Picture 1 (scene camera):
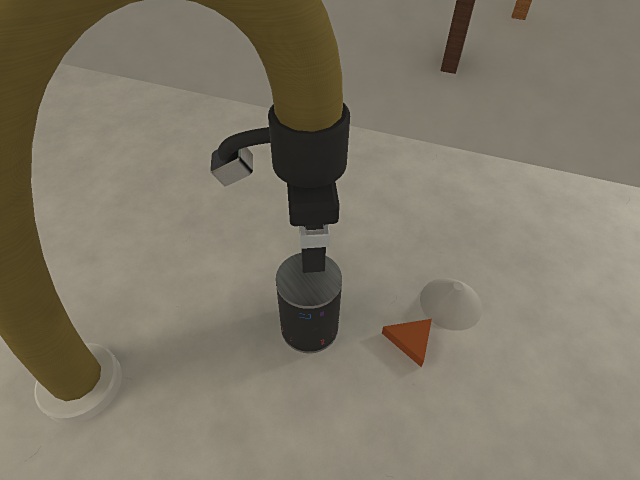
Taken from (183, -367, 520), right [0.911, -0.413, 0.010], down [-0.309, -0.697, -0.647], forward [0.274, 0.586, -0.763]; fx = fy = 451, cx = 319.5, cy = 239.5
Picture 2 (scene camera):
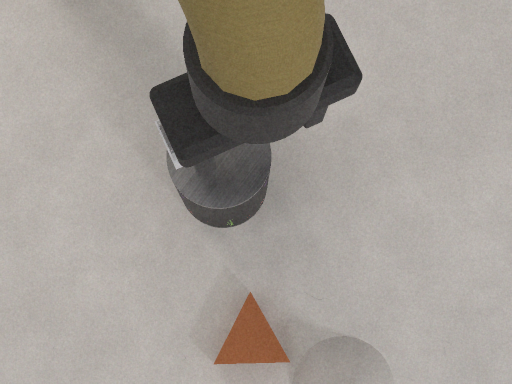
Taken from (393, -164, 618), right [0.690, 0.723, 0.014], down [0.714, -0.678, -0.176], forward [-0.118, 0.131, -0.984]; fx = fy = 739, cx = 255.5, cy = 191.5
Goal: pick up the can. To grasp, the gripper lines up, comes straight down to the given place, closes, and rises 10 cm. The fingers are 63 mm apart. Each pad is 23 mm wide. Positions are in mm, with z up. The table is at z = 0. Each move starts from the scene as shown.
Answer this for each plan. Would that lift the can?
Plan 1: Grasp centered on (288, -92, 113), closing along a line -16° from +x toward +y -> No
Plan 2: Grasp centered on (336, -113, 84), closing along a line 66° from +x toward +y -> No
